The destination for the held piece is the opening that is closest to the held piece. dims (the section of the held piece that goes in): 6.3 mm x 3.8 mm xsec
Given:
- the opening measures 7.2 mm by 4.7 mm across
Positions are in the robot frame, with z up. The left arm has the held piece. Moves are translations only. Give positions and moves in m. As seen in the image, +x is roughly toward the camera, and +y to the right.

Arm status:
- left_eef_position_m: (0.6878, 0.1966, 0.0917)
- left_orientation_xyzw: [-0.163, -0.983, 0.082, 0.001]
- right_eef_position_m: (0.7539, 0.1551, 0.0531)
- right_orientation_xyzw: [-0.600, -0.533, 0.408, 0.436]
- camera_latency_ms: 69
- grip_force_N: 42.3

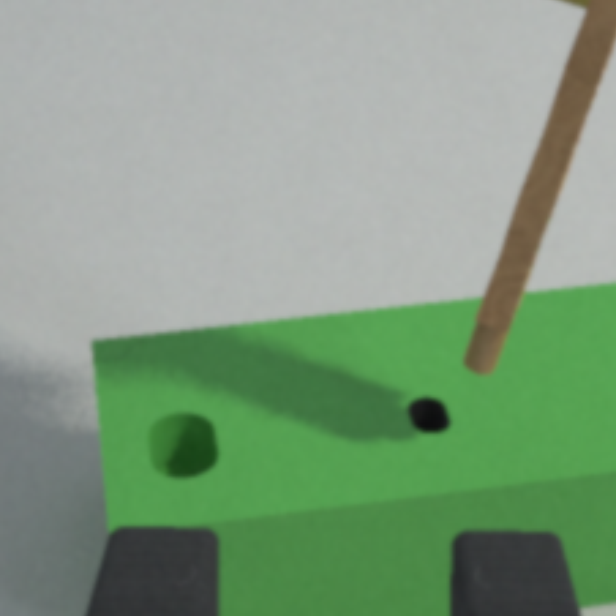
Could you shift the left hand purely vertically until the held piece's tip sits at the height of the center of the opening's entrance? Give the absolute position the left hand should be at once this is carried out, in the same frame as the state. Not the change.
(0.6878, 0.1966, 0.0807)
